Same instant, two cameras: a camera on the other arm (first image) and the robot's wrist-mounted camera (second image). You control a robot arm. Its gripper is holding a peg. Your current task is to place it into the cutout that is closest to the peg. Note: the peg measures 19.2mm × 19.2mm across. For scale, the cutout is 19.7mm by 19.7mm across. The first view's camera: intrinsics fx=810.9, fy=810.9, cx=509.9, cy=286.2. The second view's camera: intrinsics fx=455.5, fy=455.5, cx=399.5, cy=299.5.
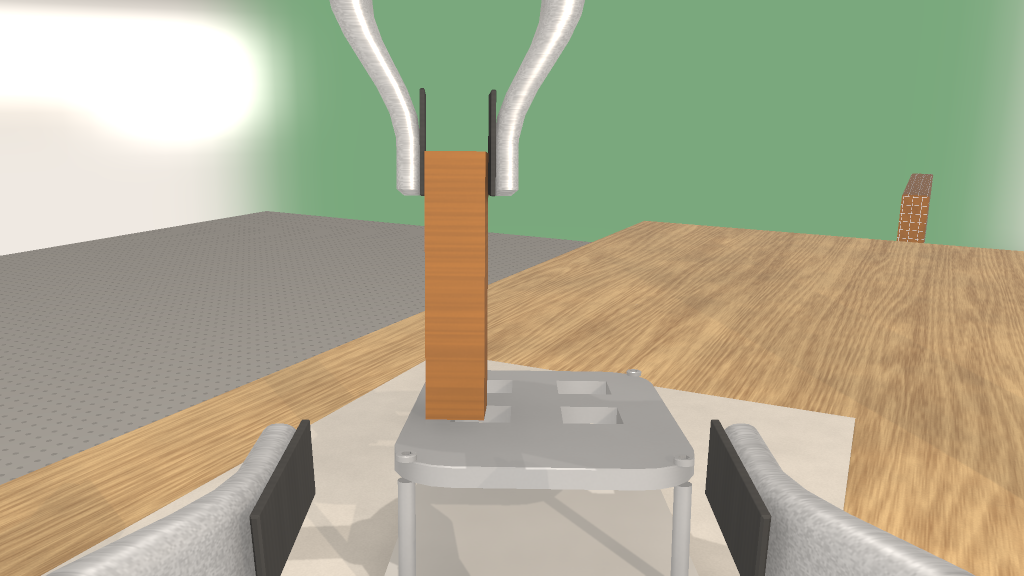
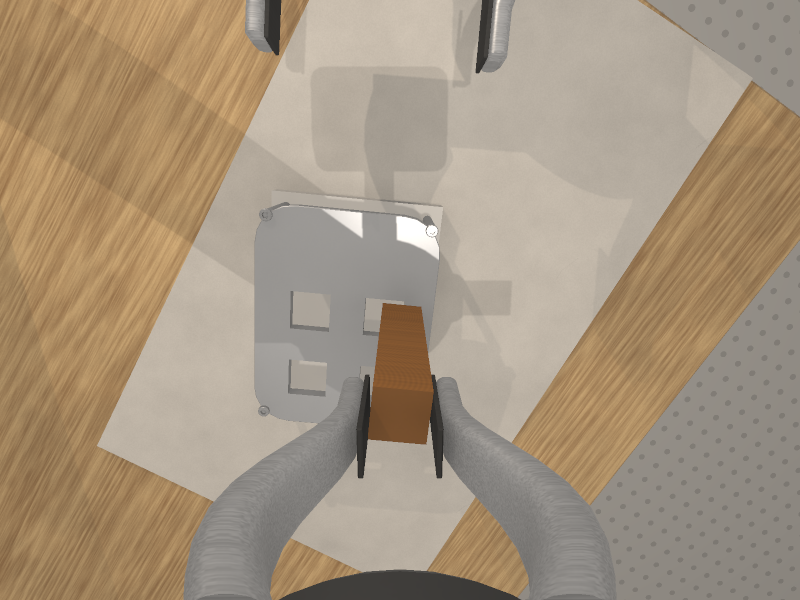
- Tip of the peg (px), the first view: [457, 411]
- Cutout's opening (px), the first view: [481, 413]
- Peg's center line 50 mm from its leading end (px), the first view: [457, 265]
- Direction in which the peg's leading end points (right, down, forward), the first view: [-0.01, 0.99, 0.13]
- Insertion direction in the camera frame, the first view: [-0.01, 0.99, 0.13]
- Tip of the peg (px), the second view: [400, 322]
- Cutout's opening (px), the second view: [383, 318]
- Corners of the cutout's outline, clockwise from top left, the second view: [365, 297], [405, 301], [401, 338], [362, 334]
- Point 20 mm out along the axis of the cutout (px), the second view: [382, 332]
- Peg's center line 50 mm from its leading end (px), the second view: [400, 366]
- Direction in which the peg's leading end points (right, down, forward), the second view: [0.00, -0.29, 0.96]
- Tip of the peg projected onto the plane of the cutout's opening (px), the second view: [400, 322]
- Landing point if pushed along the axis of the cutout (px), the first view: [457, 412]
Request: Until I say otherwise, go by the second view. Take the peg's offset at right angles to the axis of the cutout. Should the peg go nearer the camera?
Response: Yes
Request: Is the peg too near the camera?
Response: No
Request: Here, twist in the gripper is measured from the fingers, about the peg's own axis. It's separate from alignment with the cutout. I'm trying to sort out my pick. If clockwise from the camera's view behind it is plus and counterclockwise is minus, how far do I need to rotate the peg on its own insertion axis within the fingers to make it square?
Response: -6°
